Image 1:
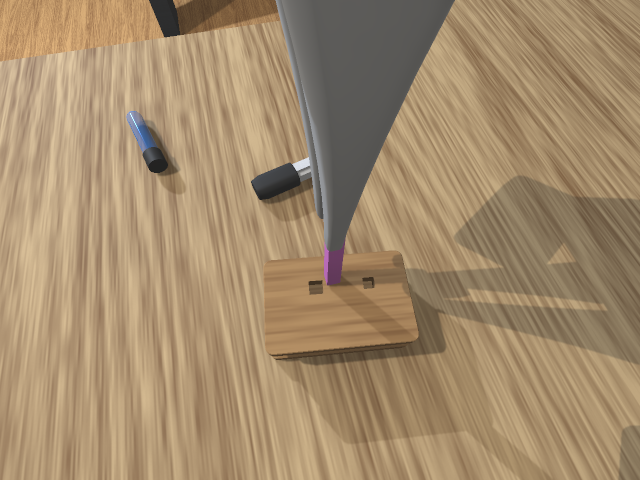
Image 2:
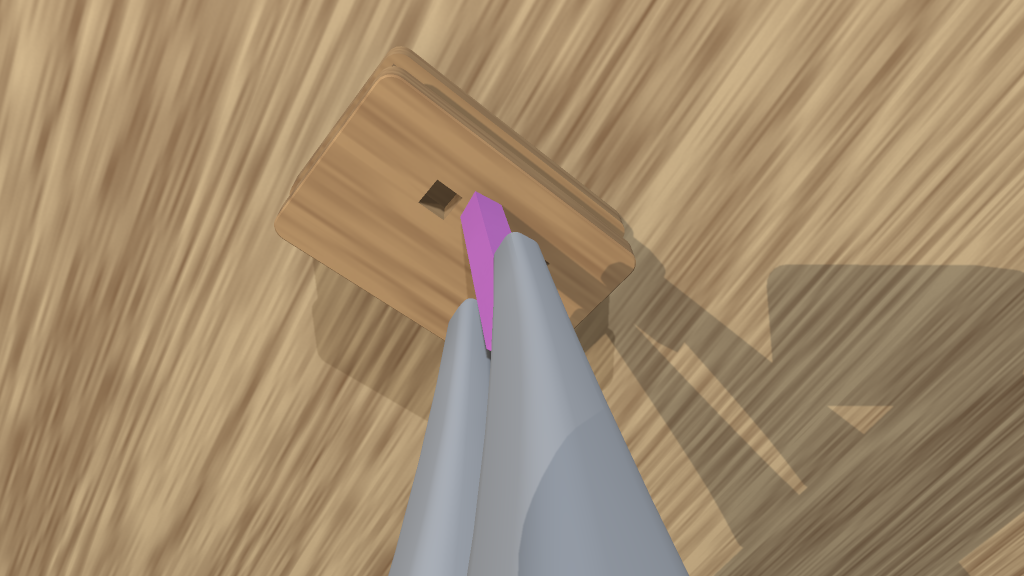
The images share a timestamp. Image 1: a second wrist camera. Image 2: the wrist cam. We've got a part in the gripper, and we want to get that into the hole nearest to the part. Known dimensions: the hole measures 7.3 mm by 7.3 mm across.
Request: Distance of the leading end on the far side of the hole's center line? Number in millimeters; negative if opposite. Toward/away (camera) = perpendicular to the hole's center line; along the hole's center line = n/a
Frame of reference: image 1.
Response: 6
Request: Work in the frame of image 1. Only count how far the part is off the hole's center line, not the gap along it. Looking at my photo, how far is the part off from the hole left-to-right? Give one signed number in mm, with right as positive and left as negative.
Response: +8 mm
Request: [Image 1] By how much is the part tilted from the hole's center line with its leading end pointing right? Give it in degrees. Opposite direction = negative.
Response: 1
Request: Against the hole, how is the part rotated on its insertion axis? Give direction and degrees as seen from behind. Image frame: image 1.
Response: Anticlockwise 8°
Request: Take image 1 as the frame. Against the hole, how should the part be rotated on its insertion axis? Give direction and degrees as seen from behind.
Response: Clockwise 8°
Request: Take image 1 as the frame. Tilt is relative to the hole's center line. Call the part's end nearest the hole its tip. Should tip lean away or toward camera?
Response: away
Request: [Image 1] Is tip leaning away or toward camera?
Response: toward
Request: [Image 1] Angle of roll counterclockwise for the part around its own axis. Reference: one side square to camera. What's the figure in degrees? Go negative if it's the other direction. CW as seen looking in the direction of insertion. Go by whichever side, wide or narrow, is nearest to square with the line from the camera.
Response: 19
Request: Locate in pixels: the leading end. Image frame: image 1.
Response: (331, 278)
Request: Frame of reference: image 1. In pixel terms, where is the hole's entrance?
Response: (315, 287)
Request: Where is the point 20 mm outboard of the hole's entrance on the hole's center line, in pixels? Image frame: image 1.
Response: (316, 274)
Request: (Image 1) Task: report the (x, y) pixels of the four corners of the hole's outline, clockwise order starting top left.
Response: (308, 281), (322, 280), (323, 293), (309, 294)
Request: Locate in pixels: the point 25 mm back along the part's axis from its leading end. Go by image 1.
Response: (333, 253)
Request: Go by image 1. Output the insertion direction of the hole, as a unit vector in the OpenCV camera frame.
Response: [-0.02, 0.43, 0.90]
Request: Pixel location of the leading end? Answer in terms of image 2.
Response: (480, 210)
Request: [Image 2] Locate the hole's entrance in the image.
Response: (440, 200)
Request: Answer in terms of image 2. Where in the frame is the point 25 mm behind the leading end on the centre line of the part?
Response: (492, 251)
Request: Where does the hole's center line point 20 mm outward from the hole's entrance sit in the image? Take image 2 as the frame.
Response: (436, 240)
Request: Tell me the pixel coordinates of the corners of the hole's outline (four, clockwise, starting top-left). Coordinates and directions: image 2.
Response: (437, 179), (462, 197), (443, 220), (418, 202)
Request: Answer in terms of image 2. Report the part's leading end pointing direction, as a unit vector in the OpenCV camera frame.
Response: [-0.13, -0.42, 0.90]
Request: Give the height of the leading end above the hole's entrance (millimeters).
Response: 1 mm
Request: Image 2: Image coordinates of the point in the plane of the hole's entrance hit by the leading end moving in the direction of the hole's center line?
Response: (480, 209)
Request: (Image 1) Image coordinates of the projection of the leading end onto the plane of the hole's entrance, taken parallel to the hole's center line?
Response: (331, 278)
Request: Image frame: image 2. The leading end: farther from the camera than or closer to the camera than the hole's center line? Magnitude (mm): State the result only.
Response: farther, 2 mm
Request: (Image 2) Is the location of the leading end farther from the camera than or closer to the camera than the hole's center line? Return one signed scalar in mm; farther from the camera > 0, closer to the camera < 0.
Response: 2
